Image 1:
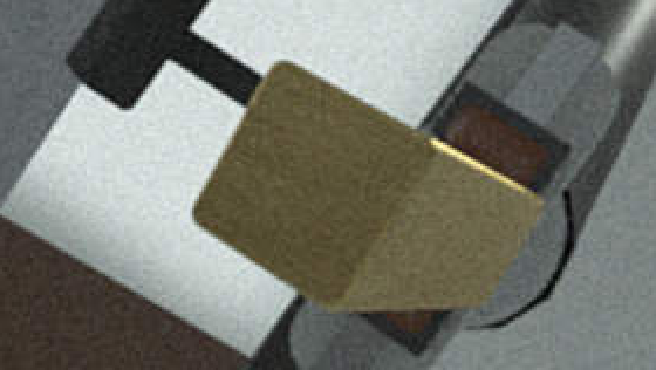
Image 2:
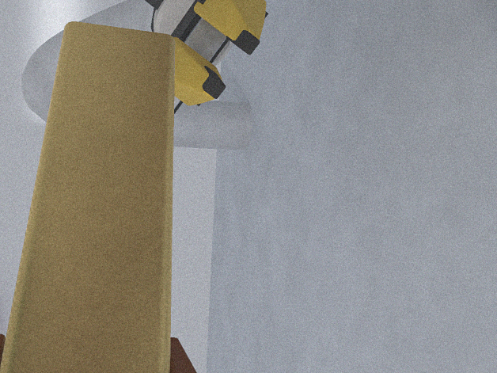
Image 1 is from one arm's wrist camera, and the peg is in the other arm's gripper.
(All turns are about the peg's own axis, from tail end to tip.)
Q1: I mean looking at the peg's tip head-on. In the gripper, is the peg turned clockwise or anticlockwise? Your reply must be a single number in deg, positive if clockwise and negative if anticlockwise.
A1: -4
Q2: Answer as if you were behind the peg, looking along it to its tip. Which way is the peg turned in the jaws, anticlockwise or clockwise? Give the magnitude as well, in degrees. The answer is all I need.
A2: 4 deg clockwise
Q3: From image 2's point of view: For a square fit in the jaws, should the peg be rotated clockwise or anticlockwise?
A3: anticlockwise
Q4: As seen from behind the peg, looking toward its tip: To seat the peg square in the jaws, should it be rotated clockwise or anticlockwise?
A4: anticlockwise
